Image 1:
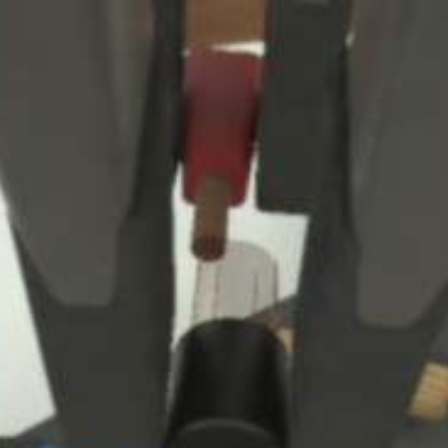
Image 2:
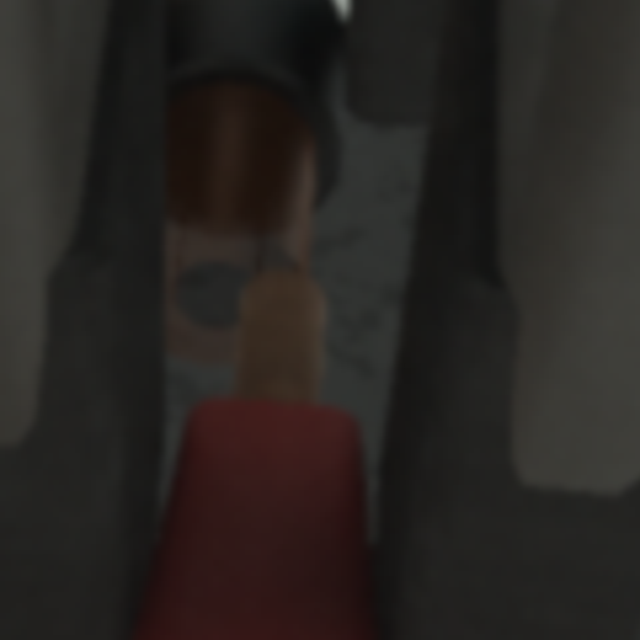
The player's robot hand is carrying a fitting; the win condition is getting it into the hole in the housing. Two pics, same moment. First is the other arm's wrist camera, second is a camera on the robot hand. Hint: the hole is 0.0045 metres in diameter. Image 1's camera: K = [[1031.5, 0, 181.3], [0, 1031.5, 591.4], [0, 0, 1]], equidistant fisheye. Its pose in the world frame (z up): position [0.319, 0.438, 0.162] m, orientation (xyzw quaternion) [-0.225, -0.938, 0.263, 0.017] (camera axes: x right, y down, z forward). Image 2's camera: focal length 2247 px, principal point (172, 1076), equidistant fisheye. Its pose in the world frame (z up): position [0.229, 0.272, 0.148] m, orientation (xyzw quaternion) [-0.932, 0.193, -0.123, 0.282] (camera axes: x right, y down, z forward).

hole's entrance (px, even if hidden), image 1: (237, 271)
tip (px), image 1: (207, 249)
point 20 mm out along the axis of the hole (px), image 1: (243, 173)
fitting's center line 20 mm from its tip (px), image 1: (217, 154)
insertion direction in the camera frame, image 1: [-0.08, 0.85, -0.52]
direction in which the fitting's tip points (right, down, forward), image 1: [-0.08, 0.85, -0.52]
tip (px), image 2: (283, 300)
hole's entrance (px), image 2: (215, 294)
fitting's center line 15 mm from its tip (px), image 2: (269, 488)
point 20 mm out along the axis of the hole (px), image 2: (187, 547)
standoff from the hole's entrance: 2.0 mm
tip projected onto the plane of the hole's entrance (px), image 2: (285, 278)
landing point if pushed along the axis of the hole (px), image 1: (206, 260)

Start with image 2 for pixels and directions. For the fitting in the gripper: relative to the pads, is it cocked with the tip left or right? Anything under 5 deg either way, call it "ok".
ok

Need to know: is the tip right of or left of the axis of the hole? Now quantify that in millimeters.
3.5 mm right

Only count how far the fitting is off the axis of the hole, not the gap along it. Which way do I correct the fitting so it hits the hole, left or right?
left

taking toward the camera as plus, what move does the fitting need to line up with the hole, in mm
-1.5 mm

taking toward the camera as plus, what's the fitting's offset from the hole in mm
+1.5 mm
